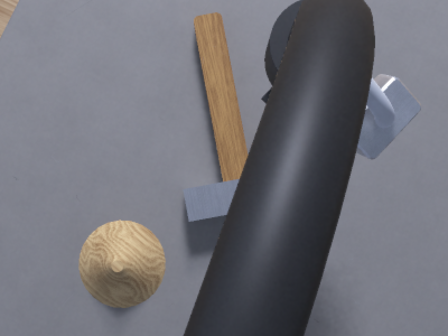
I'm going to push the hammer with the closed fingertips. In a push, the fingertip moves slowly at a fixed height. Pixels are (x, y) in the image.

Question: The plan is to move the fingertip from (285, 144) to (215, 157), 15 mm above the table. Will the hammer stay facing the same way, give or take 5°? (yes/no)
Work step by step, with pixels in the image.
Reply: In the image, it goes mostly left.
The center of mass is at (235, 188).
The push's line passes above the center of mass.
Pushing left, above the center of mass, turns it counterclockwise.
Answer: no
